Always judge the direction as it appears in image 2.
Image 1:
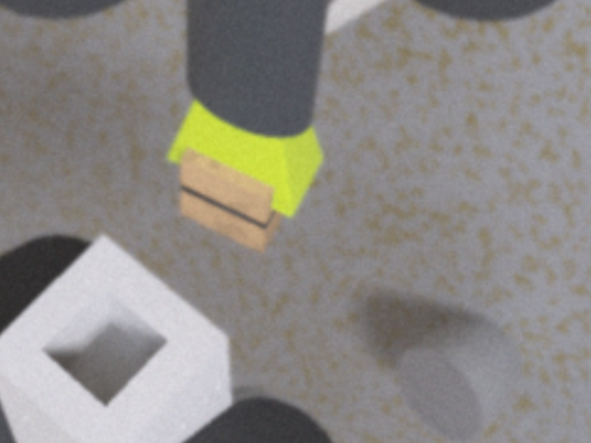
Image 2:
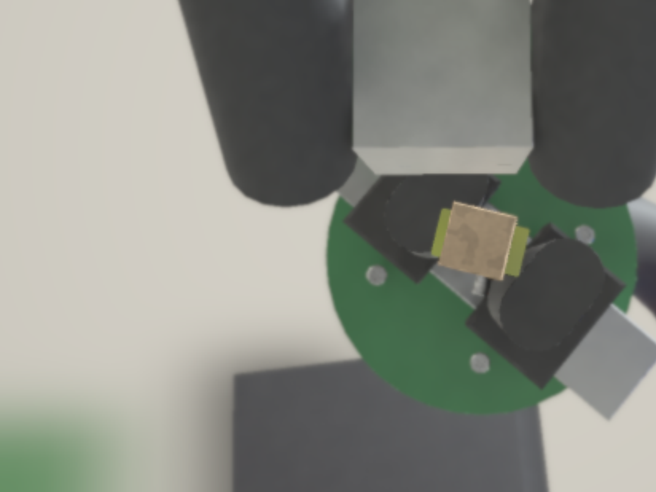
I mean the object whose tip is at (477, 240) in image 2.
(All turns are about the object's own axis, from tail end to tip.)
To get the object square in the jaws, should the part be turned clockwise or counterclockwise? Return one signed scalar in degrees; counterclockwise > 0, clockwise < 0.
-26.0
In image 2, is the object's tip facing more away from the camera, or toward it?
toward
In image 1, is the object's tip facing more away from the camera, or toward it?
away
